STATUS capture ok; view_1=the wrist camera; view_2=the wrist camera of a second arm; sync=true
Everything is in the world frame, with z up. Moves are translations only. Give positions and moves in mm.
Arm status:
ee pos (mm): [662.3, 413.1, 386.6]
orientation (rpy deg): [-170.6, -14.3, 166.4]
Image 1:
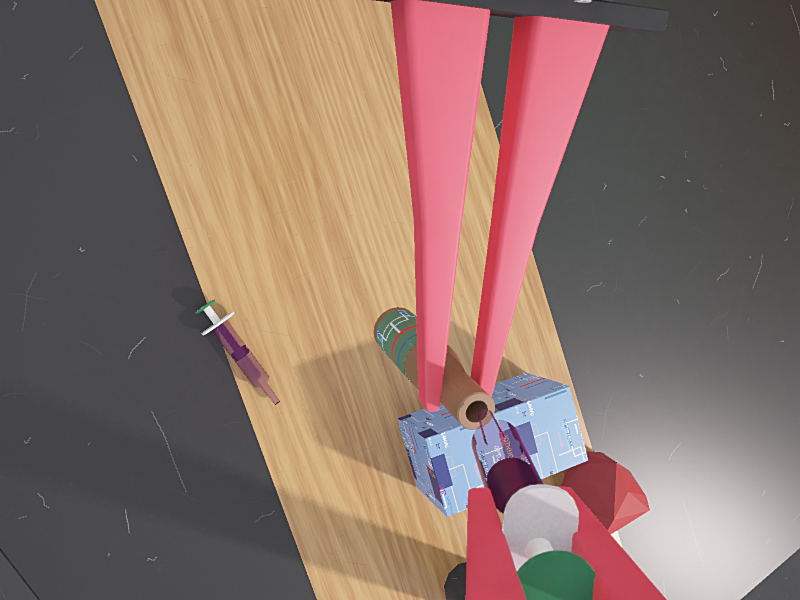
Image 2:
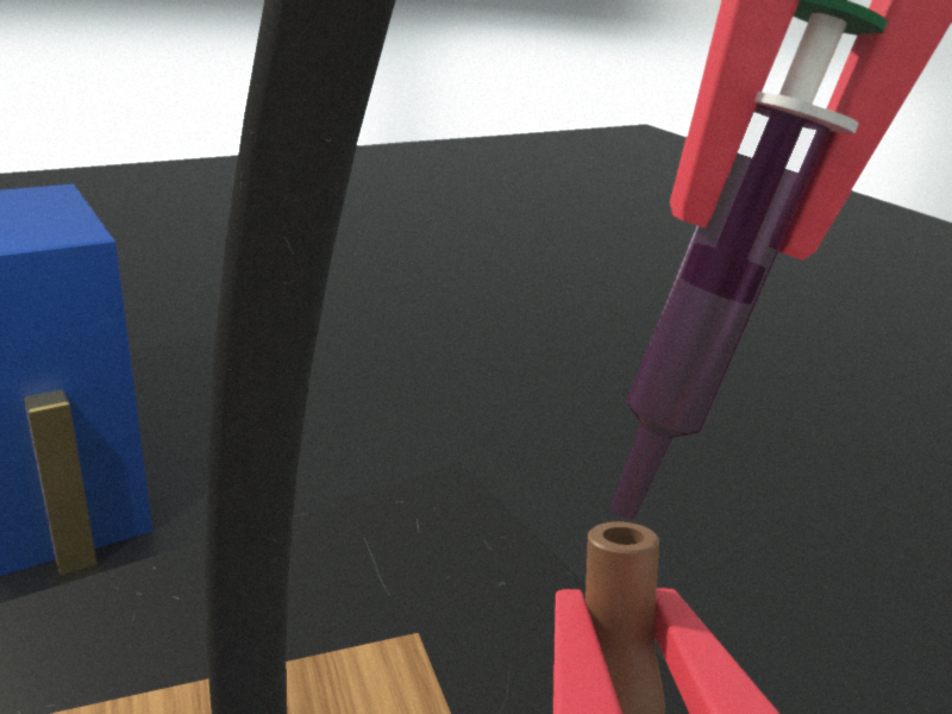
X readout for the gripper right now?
662.3 mm
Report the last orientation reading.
[-170.6, -14.3, 166.4]
